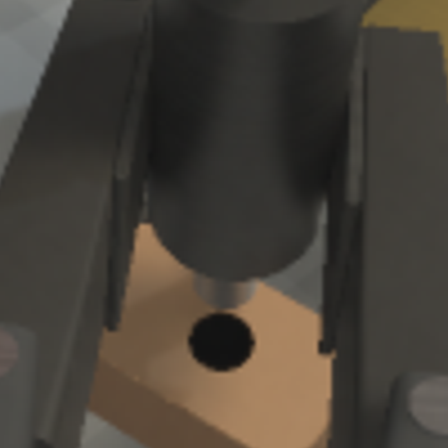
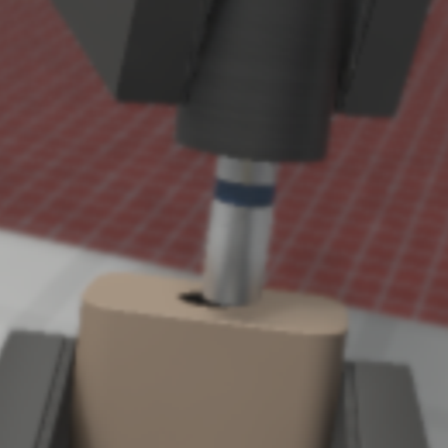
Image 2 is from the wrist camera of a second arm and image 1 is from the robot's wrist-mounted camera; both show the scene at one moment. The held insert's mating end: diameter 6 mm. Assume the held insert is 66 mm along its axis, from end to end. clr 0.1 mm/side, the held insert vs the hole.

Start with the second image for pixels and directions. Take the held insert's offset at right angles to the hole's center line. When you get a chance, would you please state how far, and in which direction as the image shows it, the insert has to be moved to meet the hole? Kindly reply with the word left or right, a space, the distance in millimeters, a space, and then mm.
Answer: left 2.4 mm
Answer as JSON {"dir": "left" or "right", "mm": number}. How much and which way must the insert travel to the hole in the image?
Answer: {"dir": "left", "mm": 2.4}
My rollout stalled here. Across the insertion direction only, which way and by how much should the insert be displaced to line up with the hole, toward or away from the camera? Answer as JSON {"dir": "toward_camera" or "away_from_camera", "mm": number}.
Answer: {"dir": "away_from_camera", "mm": 4.8}
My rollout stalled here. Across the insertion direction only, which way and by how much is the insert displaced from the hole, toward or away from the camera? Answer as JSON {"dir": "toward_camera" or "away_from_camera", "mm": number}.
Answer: {"dir": "toward_camera", "mm": 4.8}
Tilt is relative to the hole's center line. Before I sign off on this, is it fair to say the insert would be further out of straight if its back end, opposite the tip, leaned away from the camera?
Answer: No
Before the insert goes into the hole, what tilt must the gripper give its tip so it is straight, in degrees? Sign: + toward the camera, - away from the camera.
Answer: +1.9°
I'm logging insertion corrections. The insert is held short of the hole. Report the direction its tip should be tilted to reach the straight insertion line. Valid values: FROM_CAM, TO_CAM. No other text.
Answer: TO_CAM
